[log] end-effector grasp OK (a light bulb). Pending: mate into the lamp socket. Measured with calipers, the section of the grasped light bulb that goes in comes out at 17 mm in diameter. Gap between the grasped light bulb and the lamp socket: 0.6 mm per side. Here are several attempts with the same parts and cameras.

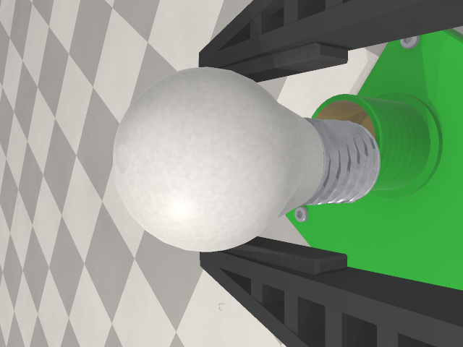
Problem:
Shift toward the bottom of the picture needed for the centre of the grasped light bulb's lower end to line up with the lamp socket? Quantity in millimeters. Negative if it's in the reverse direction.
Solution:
-4.0
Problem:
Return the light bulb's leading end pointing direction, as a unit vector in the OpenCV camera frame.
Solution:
[0.79, 0.00, 0.62]

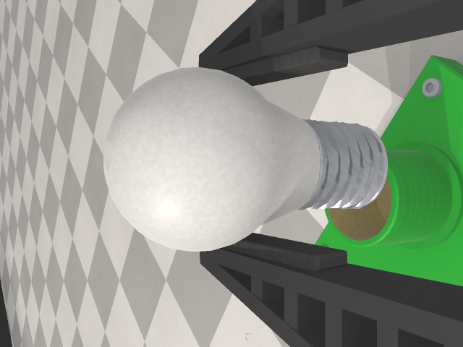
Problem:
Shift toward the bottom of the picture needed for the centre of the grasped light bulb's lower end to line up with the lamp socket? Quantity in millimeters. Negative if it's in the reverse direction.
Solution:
6.4
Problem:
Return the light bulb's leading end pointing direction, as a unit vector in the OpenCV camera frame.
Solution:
[0.86, 0.02, 0.52]

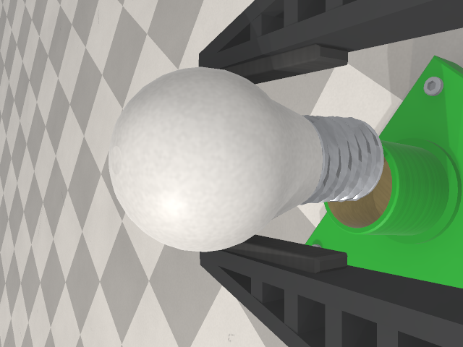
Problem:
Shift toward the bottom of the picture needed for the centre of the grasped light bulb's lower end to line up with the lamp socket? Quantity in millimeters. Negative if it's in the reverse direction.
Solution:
5.3
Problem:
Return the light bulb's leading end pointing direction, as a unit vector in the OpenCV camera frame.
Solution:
[0.82, -0.02, 0.57]
